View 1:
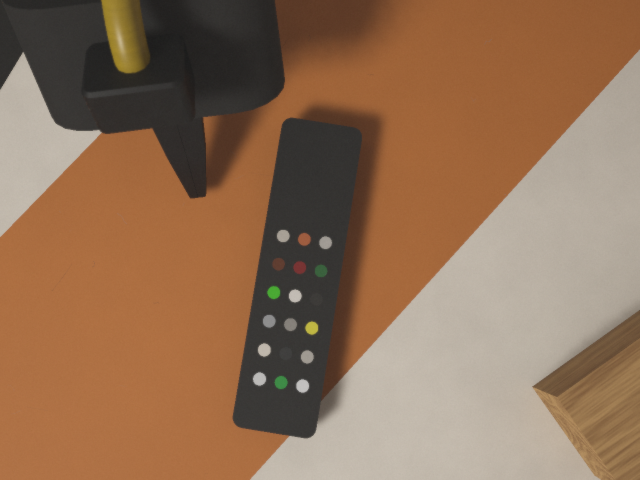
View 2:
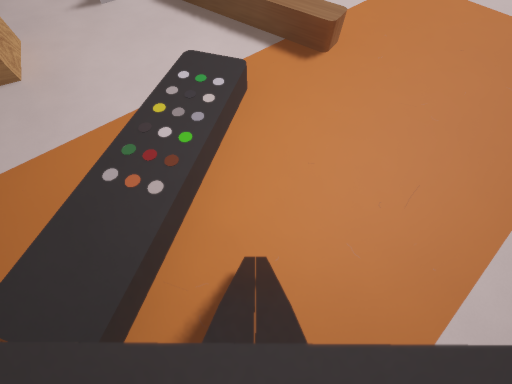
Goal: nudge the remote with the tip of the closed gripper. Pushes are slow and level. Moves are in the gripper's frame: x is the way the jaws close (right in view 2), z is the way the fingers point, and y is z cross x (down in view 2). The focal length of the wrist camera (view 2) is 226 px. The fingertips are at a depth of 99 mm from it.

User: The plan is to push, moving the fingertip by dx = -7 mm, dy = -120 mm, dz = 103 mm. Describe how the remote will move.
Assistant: It slides along with almost no turn.

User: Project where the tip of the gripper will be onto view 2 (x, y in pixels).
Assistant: (247, 54)
